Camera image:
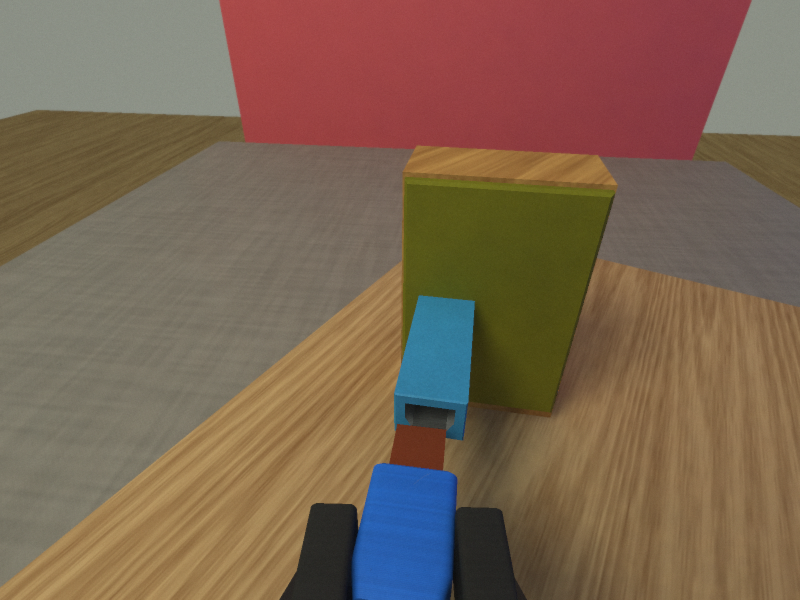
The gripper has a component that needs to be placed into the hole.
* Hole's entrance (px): (429, 418)
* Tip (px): (421, 437)
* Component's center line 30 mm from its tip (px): (405, 552)
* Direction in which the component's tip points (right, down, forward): [0.15, -0.51, 0.84]
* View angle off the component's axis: 49°
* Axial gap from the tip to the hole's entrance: 3 mm
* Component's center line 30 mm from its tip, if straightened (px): (401, 555)
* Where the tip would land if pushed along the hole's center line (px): (422, 429)
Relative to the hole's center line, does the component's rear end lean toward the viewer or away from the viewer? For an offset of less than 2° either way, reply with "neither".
Toward
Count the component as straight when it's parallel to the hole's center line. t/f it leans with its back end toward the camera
true
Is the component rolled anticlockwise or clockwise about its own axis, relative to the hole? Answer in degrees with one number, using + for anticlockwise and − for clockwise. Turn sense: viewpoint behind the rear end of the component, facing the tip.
+1
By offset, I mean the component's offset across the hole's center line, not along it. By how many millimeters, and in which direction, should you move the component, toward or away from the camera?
5 mm toward the camera
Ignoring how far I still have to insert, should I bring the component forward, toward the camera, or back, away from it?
I should bring it forward.
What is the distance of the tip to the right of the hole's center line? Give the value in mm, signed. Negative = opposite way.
-1
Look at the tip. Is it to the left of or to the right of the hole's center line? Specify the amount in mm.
Left, 1 mm
